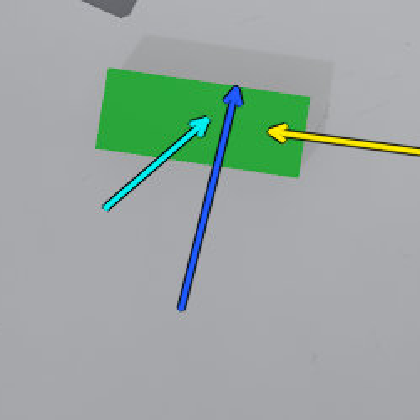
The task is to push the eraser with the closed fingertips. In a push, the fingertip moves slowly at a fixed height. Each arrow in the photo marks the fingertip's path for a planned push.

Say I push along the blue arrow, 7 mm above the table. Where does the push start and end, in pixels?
From (181, 308) to (236, 89)

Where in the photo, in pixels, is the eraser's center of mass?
(204, 123)

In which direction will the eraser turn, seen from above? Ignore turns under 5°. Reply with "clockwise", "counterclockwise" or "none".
counterclockwise
